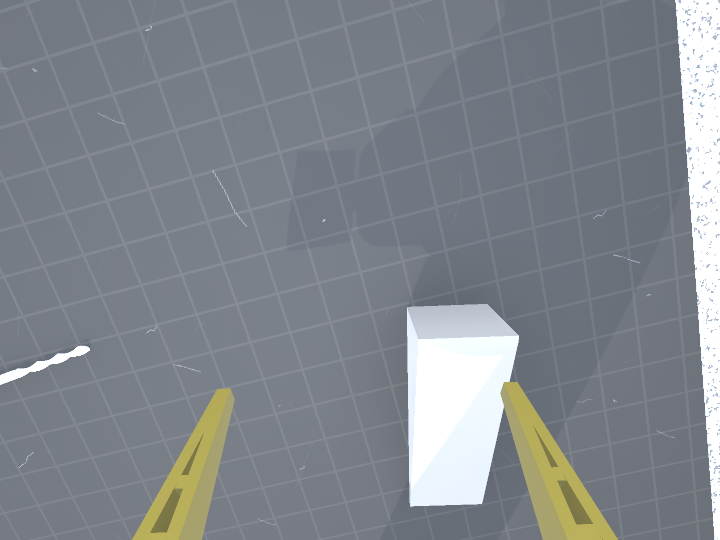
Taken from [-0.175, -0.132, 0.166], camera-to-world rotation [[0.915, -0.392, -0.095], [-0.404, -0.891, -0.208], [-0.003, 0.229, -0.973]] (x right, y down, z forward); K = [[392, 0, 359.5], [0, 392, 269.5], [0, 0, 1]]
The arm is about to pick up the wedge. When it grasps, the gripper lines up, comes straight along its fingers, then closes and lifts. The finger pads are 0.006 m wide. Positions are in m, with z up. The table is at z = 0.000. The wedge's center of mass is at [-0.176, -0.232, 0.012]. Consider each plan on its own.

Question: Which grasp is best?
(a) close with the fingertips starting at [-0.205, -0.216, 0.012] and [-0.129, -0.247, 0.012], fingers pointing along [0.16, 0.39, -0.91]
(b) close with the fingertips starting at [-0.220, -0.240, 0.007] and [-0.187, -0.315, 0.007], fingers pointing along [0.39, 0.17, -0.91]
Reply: (a)
